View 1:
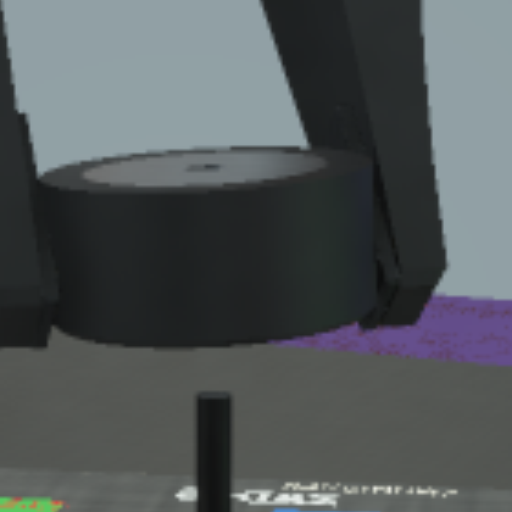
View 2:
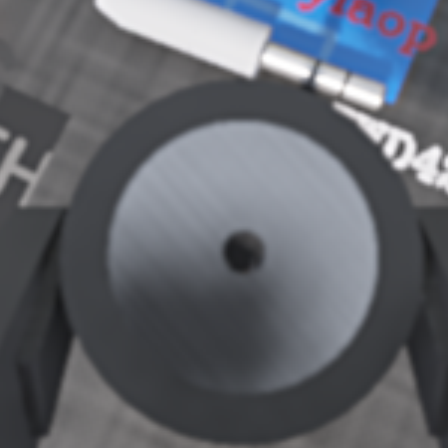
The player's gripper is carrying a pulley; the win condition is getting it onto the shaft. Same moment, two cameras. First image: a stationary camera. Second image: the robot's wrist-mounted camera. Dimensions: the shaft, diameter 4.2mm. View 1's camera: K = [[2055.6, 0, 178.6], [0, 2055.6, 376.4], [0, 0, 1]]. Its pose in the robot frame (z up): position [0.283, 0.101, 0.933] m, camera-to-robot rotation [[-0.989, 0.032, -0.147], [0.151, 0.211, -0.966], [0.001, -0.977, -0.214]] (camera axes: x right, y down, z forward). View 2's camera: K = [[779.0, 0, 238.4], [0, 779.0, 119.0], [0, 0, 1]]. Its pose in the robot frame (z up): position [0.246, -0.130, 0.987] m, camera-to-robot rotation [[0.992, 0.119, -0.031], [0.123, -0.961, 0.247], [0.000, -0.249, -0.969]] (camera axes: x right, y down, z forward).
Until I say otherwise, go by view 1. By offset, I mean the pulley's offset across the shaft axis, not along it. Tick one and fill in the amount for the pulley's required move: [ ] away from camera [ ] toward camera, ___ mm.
Toward camera, 1.3 mm
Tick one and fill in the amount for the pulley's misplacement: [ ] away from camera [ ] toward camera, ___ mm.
Away from camera, 1.3 mm
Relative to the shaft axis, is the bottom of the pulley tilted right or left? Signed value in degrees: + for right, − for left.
3.1
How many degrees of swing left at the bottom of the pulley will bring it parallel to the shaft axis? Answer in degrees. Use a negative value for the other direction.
3.1
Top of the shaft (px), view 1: x=214, y=394
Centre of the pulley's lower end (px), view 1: x=212, y=314
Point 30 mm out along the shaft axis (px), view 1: x=215, y=128
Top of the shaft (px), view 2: x=237, y=257
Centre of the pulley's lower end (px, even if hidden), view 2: x=235, y=263
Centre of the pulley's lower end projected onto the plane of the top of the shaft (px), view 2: x=236, y=267
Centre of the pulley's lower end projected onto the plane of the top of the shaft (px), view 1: x=212, y=392
